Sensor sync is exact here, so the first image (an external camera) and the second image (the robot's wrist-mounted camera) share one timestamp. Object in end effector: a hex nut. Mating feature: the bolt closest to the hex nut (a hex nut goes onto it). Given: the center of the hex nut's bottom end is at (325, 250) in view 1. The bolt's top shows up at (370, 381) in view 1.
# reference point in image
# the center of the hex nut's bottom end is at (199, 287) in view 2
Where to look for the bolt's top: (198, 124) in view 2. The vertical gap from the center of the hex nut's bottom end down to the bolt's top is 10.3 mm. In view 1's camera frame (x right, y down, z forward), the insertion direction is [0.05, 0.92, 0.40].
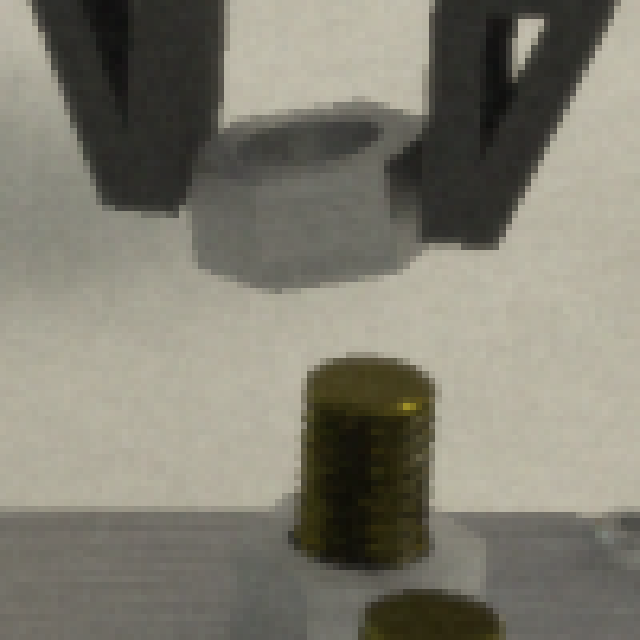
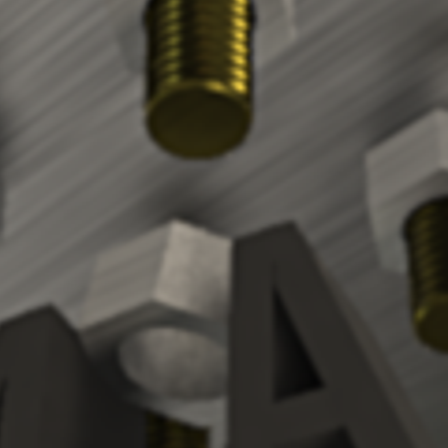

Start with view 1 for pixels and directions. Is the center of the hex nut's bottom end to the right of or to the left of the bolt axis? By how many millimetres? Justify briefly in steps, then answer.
Leading end at (325, 250), bolt at (370, 381)
Gap along the axis ≈ 10.3 mm
Pushed straight on, it lands at (316, 409)
Its miss has a component of 52.7 px left
Scale that way ≈ 17.38 px/mm
Offset = 52.7 / 17.38 = 3.0 mm
Answer: left, 3.0 mm

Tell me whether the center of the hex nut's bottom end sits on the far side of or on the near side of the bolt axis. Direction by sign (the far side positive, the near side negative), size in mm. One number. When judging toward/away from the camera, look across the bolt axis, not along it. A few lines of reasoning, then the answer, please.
View 1: leading end at (325, 250), bolt at (370, 381)
View 2: leading end at (199, 287), bolt at (198, 124)
Let g be the gap along the axis, d the offset away from view 1's camera, and s the offset to the right in view 1
s ≈ -3.0 mm
In view 1 it looks 7.4 mm out along the axis: 0.91 g + 0.42 d = 7.4
In view 2 it looks 11.1 mm out along the axis: 0.71 g - 0.57 d - 0.42 s = 11.1
Solving: g = 10.2 mm, d = -4.5 mm
Answer: -4.5
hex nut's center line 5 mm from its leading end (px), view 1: (312, 170)
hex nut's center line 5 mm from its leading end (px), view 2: (184, 344)
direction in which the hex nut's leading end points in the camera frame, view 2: [0.22, -0.86, 0.45]
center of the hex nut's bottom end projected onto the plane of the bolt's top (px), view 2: (200, 178)

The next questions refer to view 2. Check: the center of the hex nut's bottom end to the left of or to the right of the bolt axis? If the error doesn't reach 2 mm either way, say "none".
none
